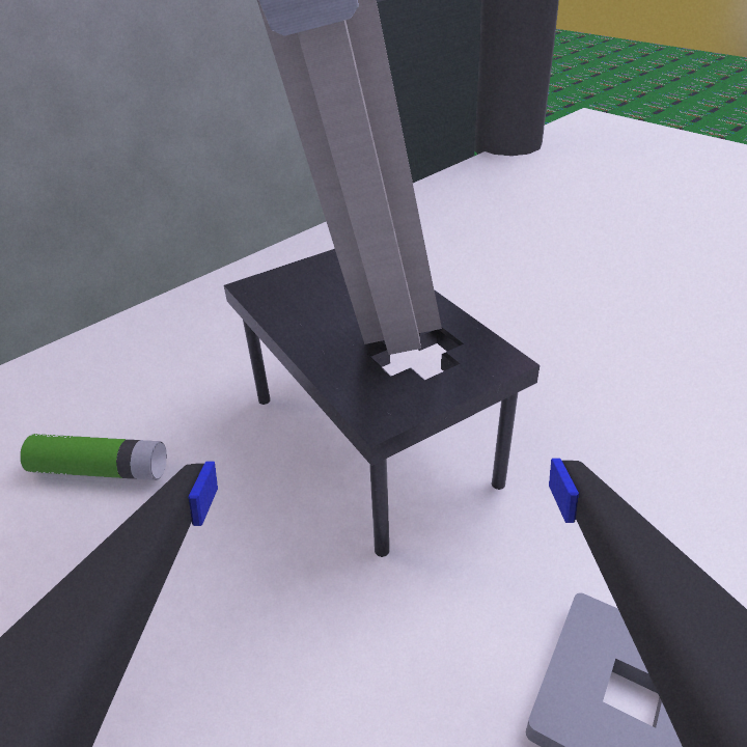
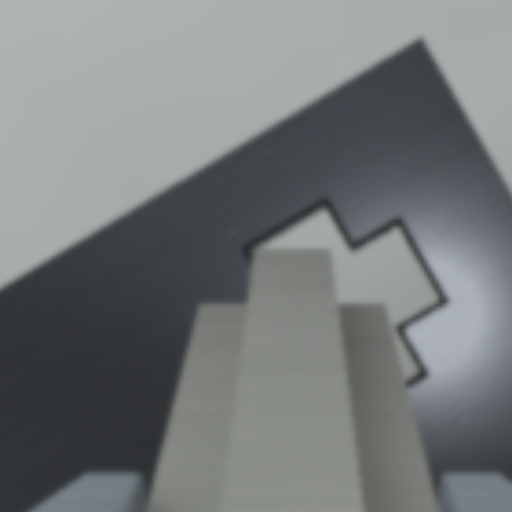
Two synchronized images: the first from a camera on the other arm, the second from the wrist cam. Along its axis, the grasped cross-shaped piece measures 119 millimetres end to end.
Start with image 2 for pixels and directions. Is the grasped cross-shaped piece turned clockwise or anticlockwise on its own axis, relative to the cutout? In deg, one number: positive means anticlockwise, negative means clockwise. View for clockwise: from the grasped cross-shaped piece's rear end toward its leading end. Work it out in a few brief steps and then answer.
Across its leading end, its midline runs from (200, 340) to (384, 340)
Matched to the cutout, that would run from (213, 386) to (372, 294)
So it's rolled about 31° clockwise
Answer: -31

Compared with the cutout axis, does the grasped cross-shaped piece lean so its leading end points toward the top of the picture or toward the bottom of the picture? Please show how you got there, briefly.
Leading end at (292, 340)
50 mm back along its center line: (292, 435)
If it were straight, that would be at (260, 346)
The difference has a component of 88.5 px toward the bottom of the picture
At about 9.3 px/mm, that's 88.5 / 9.3 = 9.5 mm
Its rear end leans asin(9.5 / 50) = 11° that way, so its leading end points toward the top of the picture
Answer: up

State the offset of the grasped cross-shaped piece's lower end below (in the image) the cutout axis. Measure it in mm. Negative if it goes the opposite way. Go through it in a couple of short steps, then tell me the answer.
Leading end at (292, 340), cutout at (335, 311)
Gap along the axis ≈ 5.1 mm
Pushed straight in, it lands at (295, 340)
Its miss has a component of 28.8 px toward the bottom of the picture
Scale that way ≈ 7.36 px/mm
Offset = 28.8 / 7.36 = 3.9 mm
Answer: 3.9
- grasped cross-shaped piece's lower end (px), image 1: (401, 326)
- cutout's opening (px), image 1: (415, 348)
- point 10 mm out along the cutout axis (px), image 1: (415, 322)
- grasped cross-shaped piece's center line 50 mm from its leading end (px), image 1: (365, 184)
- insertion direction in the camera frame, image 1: [0.03, 0.78, 0.62]
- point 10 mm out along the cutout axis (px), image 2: (331, 311)
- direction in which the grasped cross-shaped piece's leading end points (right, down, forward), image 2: [0.00, -0.25, 0.97]
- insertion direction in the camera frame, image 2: [0.07, -0.07, 1.00]
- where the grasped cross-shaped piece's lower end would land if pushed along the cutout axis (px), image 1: (401, 339)

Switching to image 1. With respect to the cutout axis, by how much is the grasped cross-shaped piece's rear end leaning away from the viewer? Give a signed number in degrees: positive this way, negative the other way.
-5
